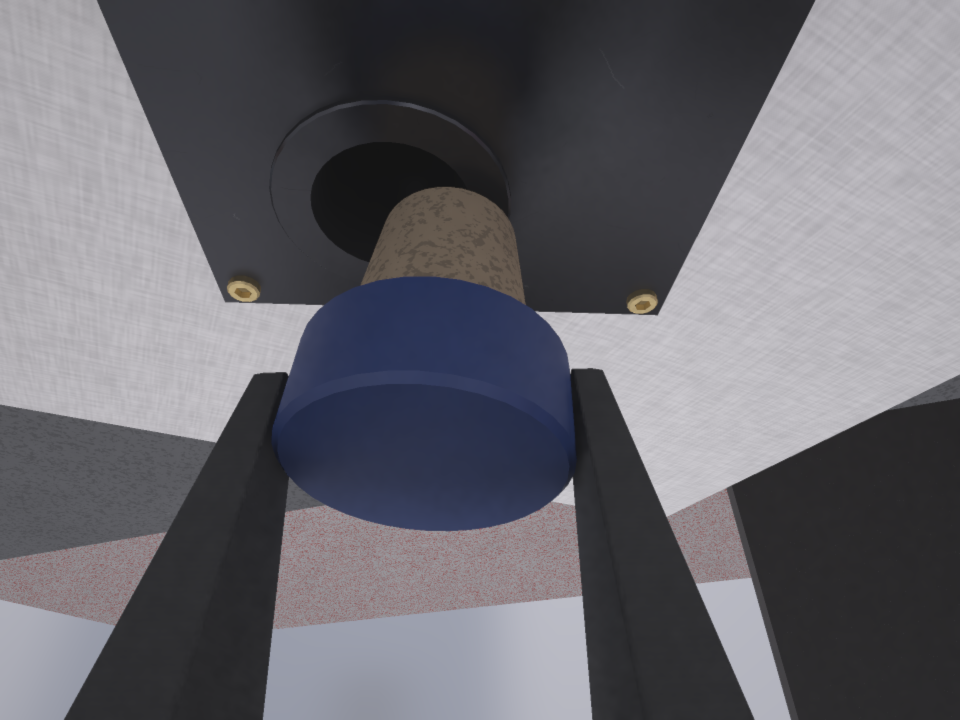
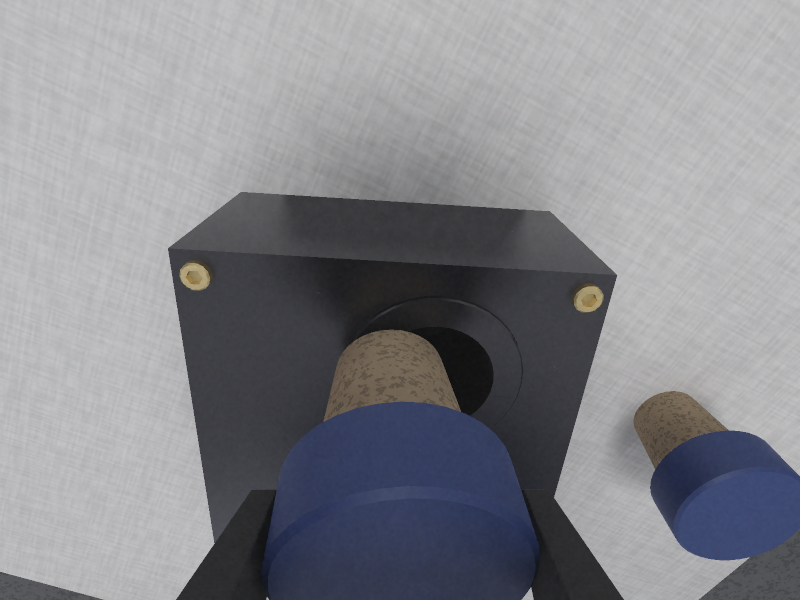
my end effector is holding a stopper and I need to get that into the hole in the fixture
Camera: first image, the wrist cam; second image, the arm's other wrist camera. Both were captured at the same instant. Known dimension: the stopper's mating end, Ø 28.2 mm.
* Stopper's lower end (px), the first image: (449, 244)
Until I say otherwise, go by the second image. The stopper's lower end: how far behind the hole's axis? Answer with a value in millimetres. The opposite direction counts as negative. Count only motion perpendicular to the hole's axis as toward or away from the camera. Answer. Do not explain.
-5
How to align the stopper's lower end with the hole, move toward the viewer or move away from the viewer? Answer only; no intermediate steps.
Away
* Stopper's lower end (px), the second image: (389, 373)
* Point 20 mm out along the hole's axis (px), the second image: (439, 438)
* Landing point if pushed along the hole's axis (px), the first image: (449, 229)
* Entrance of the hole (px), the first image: (392, 211)
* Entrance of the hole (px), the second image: (433, 379)
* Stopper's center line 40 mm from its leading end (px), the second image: (400, 542)
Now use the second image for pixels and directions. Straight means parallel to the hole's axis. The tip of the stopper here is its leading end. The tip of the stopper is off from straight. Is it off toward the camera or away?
toward
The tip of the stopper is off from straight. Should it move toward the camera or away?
away
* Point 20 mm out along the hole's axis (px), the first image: (384, 295)
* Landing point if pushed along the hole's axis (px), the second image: (390, 364)
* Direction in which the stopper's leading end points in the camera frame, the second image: [-0.06, -0.51, 0.86]
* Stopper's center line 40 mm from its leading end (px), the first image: (428, 430)
